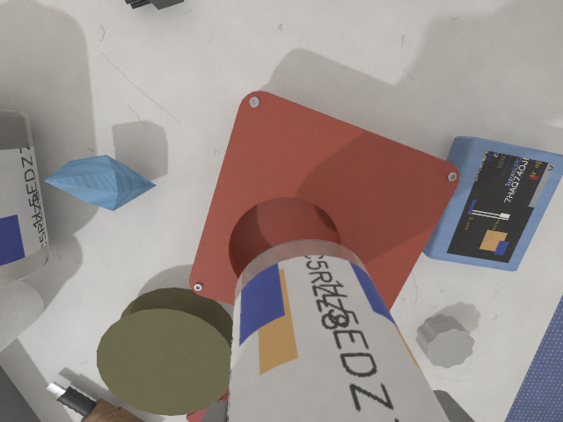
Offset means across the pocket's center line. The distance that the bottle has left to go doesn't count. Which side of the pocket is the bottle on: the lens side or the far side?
the far side
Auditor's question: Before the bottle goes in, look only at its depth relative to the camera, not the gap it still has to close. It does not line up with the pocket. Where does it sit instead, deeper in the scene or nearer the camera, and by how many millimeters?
Deeper in the scene, 4.9 mm
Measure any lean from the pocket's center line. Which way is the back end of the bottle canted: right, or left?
It's canted right.
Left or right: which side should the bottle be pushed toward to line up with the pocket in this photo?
left
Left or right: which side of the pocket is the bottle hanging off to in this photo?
right
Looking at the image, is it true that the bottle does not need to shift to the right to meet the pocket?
Yes
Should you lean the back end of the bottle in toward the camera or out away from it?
toward
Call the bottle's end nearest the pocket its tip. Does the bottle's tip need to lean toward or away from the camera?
It needs to lean away from the camera.
